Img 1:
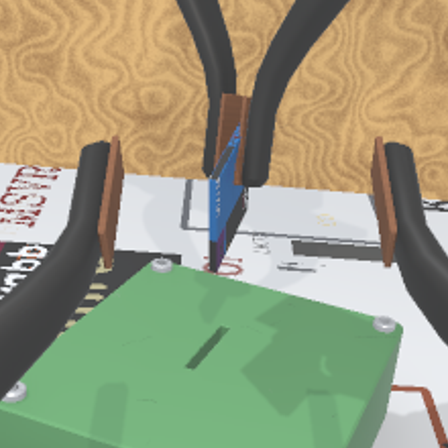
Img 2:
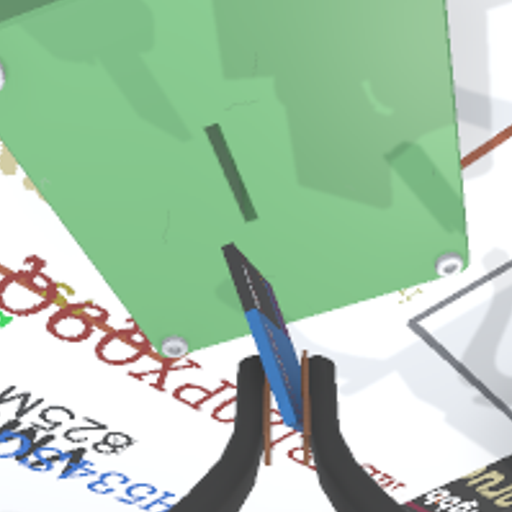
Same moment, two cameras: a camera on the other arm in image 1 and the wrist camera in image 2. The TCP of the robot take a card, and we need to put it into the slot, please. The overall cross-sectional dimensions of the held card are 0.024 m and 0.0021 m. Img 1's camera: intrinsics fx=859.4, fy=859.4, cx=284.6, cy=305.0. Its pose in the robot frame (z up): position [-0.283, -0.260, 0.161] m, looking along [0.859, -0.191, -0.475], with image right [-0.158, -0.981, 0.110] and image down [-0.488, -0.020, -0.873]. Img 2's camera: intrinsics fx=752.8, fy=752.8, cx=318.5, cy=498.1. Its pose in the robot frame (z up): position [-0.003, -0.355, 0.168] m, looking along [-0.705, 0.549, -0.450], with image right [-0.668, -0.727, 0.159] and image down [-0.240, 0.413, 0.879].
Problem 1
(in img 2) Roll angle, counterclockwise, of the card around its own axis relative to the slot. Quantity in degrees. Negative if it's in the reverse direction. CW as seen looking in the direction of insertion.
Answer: 4

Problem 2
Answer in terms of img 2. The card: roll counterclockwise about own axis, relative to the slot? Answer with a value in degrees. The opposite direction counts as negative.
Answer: 4

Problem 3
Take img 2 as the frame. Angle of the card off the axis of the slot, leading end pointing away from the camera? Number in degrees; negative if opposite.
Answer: -21

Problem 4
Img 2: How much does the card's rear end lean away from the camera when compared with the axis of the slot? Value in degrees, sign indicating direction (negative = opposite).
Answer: 21

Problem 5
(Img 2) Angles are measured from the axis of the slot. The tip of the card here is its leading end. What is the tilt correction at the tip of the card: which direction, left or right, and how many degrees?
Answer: Right, 10°

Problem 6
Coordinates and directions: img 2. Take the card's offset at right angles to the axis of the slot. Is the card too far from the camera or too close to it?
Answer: Too close to the camera, by 5 mm.

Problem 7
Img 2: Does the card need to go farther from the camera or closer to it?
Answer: Farther from the camera, by 5 mm.

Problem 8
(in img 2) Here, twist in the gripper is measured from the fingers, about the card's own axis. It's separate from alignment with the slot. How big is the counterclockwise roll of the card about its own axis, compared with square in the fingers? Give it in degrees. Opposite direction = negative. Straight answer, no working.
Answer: 15
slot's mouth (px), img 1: (208, 346)
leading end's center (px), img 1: (228, 239)
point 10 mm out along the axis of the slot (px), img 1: (210, 314)
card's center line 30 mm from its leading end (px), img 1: (230, 153)
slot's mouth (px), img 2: (233, 177)
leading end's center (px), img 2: (248, 267)
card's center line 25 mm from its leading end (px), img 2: (293, 395)
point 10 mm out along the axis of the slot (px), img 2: (238, 211)
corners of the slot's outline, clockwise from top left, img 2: (204, 128), (218, 124), (258, 219), (246, 222)
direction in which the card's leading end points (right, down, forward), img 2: [-0.33, -0.94, 0.09]
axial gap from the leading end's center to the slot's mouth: 30 mm
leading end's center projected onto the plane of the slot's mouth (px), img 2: (230, 154)
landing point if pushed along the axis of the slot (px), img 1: (220, 338)

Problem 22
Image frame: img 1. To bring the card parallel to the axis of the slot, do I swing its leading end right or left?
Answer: left

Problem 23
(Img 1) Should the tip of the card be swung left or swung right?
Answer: It should be swung left.
